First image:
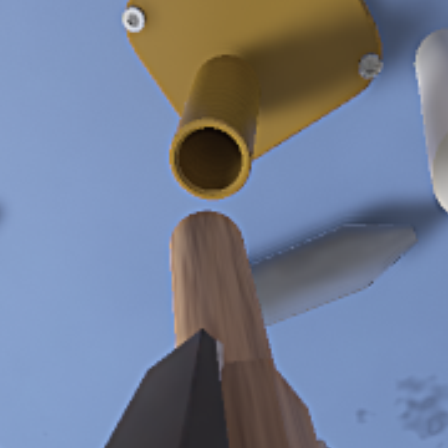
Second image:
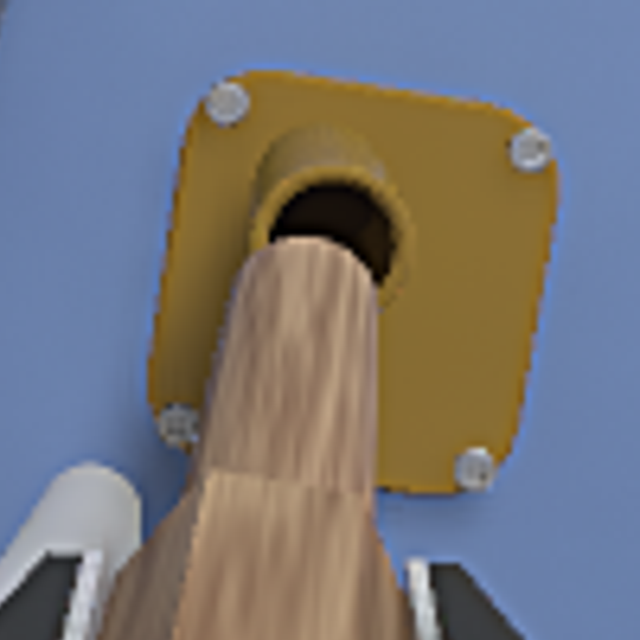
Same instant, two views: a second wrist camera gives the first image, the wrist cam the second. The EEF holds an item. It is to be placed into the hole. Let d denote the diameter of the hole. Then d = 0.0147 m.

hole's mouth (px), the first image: (210, 161)
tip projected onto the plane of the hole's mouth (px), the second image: (299, 247)
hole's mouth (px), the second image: (331, 247)
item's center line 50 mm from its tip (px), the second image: (269, 572)
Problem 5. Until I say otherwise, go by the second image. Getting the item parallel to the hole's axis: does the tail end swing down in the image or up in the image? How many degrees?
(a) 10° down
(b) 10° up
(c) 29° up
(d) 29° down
b
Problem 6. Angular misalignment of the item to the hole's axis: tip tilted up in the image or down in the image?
up
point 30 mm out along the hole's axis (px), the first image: (195, 223)
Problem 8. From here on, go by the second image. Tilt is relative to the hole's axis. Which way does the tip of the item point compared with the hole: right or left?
Right
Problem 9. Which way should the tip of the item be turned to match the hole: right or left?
Left
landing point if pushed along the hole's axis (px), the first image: (221, 173)
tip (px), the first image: (206, 246)
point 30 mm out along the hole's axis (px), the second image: (341, 299)
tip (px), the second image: (304, 307)
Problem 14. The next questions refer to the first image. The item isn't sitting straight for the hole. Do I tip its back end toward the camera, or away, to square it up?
Away
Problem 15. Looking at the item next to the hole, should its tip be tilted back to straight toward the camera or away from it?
Its tip should be tilted back toward the camera.
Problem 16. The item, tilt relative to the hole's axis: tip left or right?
left
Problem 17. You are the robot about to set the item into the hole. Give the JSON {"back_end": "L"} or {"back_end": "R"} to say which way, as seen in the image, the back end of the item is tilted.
{"back_end": "R"}
